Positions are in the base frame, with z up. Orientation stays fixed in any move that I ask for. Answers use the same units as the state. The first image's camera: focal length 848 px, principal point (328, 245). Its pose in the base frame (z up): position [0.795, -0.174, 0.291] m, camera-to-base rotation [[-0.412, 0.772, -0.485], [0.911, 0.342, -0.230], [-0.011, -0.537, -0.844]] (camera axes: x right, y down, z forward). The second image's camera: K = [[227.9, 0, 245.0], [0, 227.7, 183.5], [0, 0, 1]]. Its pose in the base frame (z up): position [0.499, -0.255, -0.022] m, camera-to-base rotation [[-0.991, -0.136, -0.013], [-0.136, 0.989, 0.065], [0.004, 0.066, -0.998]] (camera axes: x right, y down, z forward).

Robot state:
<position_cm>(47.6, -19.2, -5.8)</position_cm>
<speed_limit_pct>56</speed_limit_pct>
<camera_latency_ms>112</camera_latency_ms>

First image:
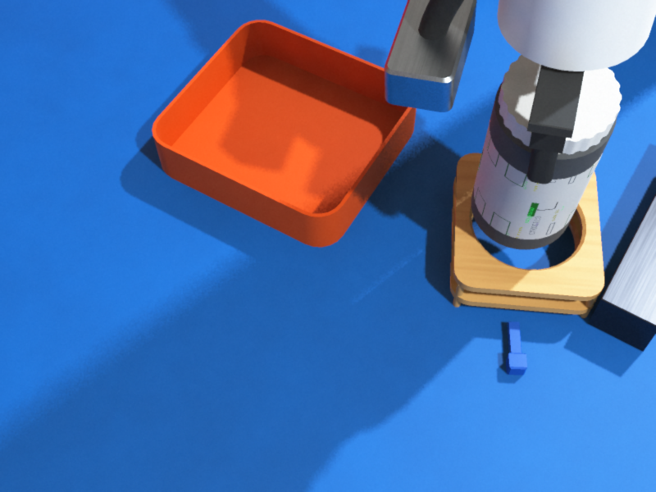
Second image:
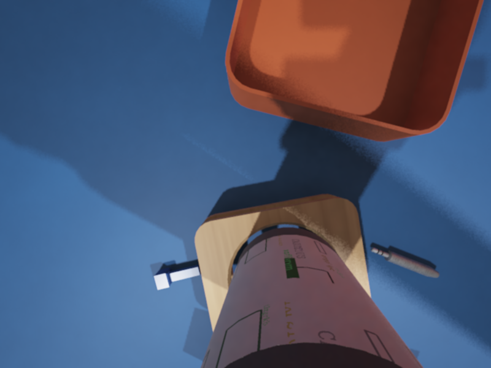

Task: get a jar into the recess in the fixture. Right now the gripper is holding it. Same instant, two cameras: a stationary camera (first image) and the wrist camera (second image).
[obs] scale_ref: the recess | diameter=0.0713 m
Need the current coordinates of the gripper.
(47.6, -19.2, -5.8)
